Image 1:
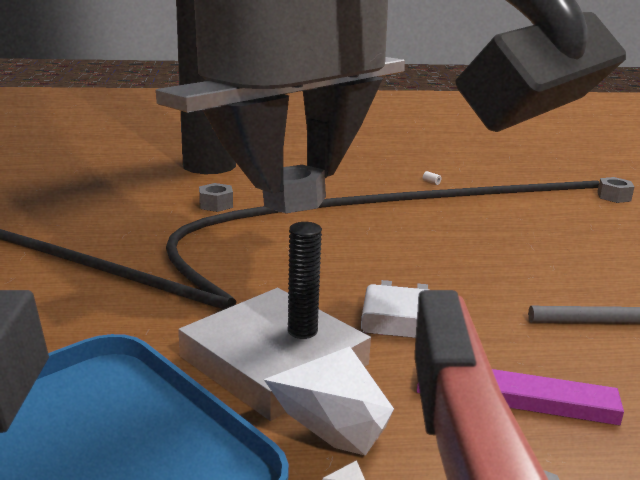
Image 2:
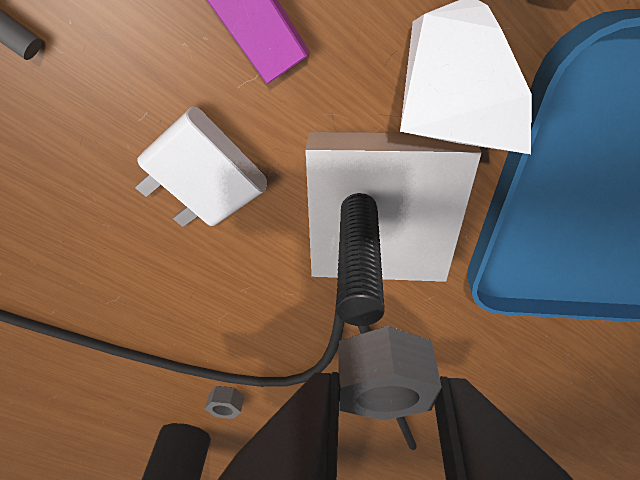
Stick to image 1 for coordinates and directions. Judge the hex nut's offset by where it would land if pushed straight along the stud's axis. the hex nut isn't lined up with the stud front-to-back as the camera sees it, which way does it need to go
back, away from the camera
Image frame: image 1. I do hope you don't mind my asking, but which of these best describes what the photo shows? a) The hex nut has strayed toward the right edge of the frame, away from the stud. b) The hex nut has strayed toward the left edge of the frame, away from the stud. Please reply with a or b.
b
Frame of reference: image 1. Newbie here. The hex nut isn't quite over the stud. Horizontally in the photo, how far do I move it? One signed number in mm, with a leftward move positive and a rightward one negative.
-5.1 mm
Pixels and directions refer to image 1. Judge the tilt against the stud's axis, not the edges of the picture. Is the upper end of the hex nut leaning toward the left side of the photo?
Yes
